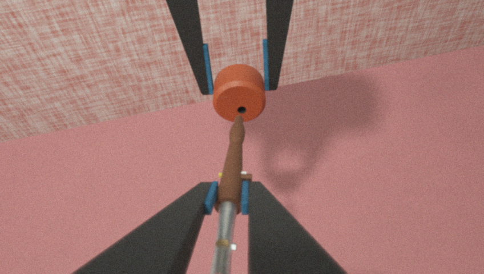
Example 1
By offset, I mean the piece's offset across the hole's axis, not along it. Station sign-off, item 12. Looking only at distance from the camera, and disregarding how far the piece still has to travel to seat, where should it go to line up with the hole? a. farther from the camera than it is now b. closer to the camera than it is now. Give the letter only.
a
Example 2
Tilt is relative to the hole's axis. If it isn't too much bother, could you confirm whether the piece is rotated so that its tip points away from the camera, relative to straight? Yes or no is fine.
Yes
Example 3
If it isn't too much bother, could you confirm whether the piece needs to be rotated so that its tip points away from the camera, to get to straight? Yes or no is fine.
No
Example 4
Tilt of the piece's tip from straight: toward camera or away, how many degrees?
Away, 4°
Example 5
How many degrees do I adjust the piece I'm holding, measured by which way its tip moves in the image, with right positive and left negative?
-4°
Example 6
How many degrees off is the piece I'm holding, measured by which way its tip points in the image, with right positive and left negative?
4°
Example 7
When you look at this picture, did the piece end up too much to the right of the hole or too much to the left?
left
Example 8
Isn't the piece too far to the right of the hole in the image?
No
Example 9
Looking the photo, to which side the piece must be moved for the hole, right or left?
Right
